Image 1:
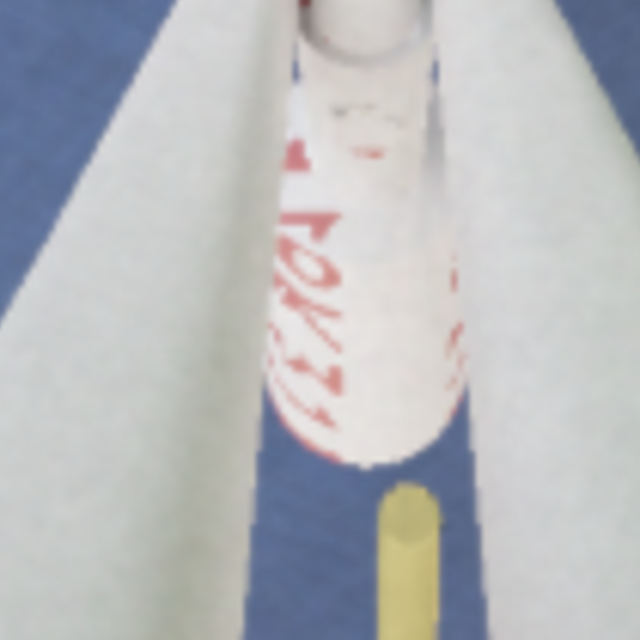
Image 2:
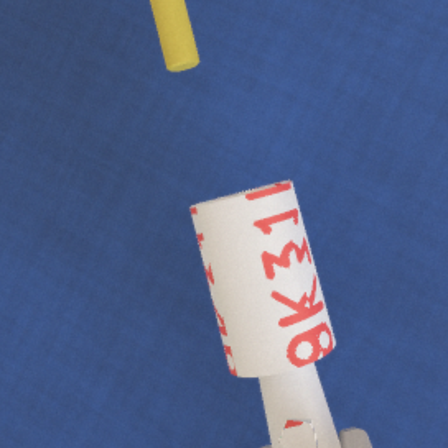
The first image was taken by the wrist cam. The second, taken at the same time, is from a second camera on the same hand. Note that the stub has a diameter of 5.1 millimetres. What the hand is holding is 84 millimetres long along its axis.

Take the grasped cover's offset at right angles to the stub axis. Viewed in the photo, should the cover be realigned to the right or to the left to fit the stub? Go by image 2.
Left
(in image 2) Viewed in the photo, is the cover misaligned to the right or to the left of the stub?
Right
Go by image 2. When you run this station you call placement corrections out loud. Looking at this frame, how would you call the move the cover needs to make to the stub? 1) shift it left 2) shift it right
1
